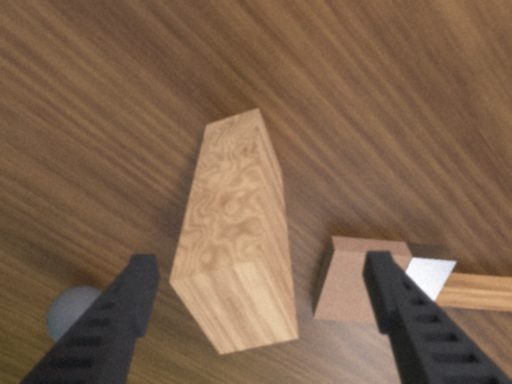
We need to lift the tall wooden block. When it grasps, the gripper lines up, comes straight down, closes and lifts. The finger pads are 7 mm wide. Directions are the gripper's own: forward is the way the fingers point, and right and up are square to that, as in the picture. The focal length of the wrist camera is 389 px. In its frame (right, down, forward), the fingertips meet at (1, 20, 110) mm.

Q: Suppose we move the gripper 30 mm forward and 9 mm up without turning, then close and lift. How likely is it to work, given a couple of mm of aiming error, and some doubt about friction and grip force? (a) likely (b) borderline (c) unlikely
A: c

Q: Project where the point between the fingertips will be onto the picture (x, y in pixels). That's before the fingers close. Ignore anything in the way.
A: (260, 180)
